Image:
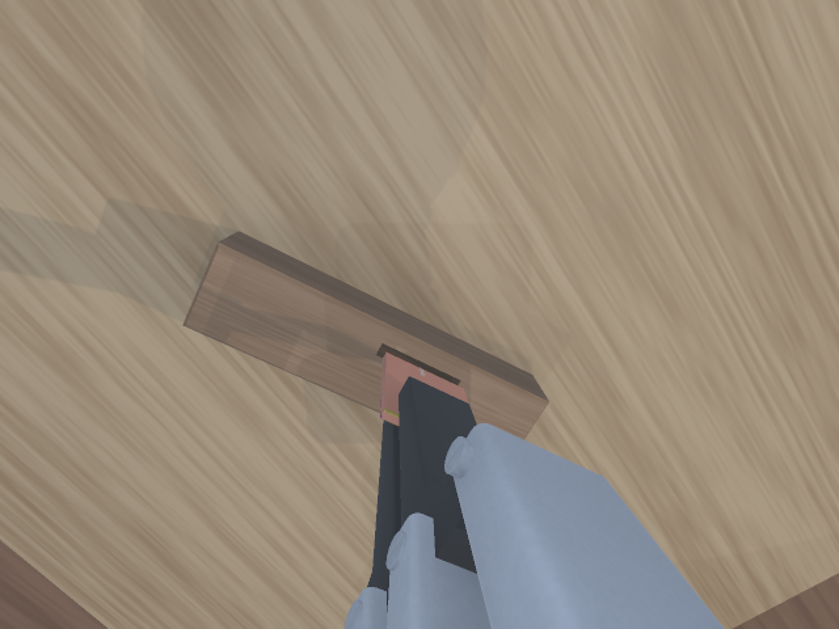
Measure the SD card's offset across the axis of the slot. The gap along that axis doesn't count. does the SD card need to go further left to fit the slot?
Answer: yes
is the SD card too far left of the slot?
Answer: no
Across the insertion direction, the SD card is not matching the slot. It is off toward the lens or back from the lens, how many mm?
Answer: Toward the lens, 2.3 mm.
